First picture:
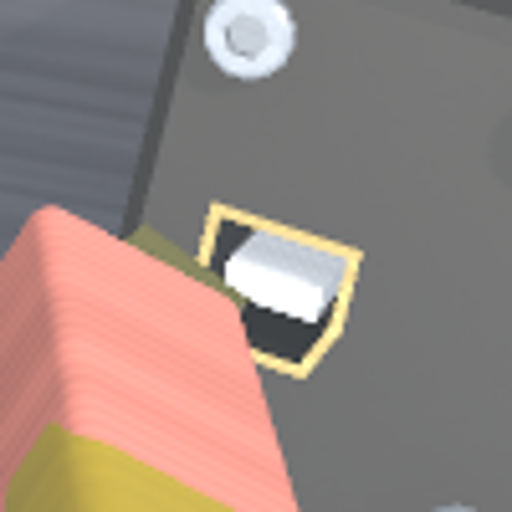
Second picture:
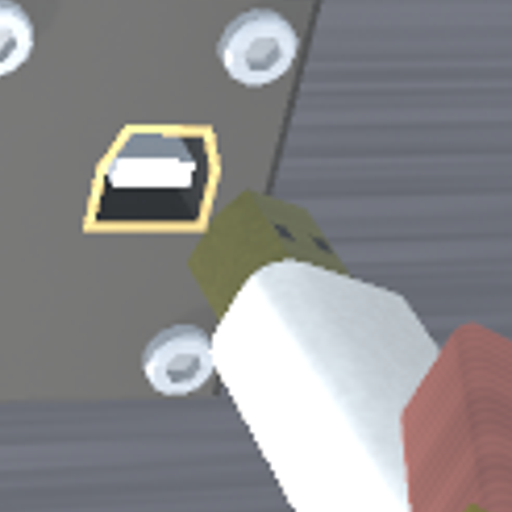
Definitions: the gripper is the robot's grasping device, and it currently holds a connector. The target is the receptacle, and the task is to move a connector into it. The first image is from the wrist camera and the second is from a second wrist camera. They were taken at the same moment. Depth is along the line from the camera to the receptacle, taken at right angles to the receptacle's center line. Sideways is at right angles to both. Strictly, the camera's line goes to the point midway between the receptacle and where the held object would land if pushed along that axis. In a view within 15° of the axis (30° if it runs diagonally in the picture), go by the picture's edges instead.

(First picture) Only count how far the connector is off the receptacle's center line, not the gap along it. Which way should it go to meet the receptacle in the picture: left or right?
Right
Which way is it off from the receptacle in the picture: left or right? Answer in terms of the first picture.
Left
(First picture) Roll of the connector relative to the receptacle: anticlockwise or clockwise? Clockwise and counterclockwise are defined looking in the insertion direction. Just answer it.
Clockwise
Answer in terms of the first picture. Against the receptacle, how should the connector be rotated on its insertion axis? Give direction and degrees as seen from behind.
Anticlockwise 18.0°
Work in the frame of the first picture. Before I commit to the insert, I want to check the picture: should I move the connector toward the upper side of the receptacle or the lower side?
Move it toward the lower side in the picture.
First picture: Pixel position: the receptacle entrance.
(269, 293)
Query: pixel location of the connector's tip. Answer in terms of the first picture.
(167, 304)
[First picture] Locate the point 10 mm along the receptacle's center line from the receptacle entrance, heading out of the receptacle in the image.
(236, 331)
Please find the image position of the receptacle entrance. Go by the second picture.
(156, 178)
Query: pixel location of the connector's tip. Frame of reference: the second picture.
(251, 236)
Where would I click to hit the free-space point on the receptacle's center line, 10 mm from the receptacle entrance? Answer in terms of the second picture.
(198, 249)
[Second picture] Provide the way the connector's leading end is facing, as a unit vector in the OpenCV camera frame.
[-0.31, -0.43, 0.84]
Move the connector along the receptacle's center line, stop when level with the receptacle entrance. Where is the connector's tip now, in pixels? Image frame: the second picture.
(214, 176)
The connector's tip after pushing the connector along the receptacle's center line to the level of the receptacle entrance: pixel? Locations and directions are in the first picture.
(198, 273)
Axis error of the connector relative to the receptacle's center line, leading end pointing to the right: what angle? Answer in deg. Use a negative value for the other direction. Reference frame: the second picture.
0.0
